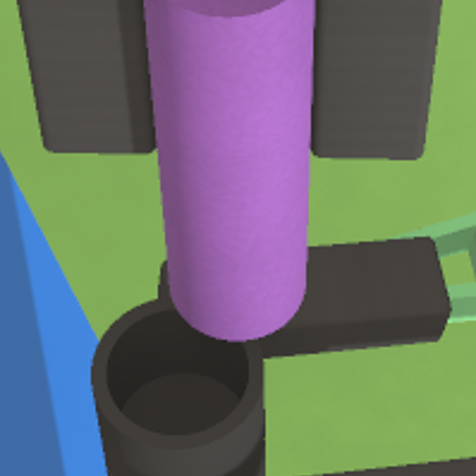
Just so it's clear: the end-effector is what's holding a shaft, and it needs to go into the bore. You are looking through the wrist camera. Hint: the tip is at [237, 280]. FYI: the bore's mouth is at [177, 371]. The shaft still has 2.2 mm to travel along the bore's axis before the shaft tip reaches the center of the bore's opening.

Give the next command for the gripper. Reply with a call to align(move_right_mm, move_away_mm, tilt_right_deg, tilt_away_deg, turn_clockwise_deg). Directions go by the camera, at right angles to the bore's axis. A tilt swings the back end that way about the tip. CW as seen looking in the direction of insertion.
align(-6.9, -9.3, 0, 0, 0)

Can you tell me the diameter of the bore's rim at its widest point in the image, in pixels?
143

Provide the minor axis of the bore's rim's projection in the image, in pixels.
125

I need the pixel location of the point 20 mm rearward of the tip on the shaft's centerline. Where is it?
[234, 176]

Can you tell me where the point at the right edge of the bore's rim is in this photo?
[249, 367]

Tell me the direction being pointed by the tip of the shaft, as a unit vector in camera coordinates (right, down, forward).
[-0.02, 0.47, 0.88]

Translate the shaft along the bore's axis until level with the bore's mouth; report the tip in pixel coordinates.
[237, 291]
